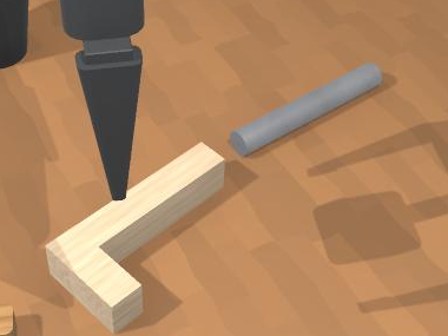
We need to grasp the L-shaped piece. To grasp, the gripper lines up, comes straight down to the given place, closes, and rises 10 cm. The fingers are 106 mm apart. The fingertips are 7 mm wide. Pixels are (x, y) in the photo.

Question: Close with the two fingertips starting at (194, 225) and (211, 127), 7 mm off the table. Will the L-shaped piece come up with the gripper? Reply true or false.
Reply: false
